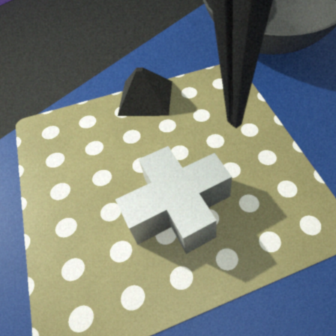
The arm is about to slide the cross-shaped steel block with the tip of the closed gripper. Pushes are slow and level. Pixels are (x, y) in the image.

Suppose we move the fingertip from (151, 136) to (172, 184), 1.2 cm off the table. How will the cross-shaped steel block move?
It slides along with almost no turn.
